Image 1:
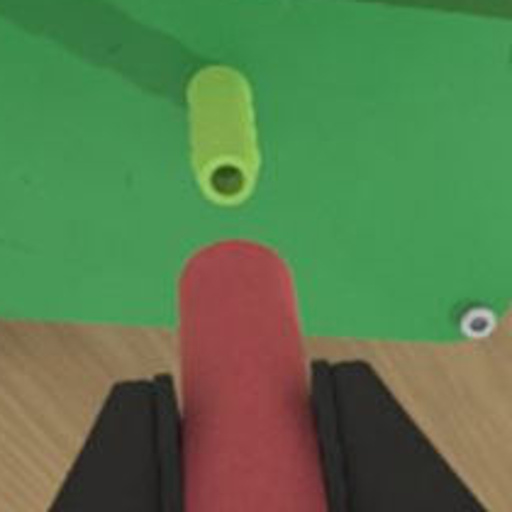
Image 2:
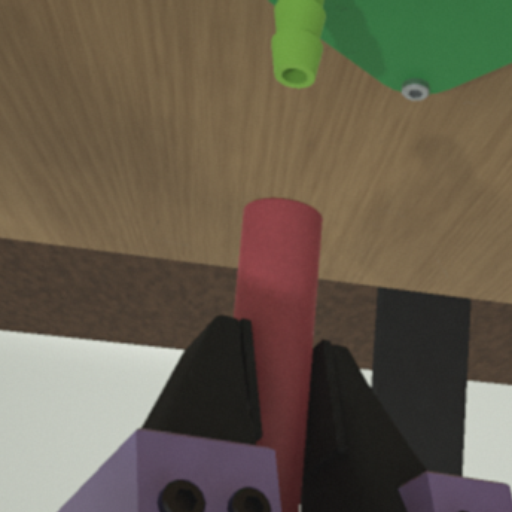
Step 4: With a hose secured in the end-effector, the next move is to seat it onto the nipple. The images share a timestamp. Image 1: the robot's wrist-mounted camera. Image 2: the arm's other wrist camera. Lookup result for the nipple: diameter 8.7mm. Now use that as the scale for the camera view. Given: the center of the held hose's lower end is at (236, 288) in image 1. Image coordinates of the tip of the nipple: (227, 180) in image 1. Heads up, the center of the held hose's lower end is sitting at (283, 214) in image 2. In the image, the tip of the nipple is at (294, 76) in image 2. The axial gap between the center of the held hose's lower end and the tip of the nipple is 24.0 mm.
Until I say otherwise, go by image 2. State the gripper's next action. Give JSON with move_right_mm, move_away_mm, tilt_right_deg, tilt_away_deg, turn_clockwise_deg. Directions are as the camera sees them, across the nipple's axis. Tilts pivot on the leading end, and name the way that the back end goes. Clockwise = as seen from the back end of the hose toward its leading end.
{"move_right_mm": -0.1, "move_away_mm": -0.2, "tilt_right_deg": 0, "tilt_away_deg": 0, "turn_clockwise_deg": 0}
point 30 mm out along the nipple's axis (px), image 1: (240, 320)
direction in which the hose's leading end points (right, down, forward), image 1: [-0.15, -0.69, 0.70]
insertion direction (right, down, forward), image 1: [-0.15, -0.70, 0.70]
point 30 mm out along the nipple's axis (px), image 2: (279, 249)
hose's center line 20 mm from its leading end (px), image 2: (273, 334)
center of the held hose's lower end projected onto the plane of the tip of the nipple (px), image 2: (295, 76)
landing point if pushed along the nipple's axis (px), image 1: (226, 180)
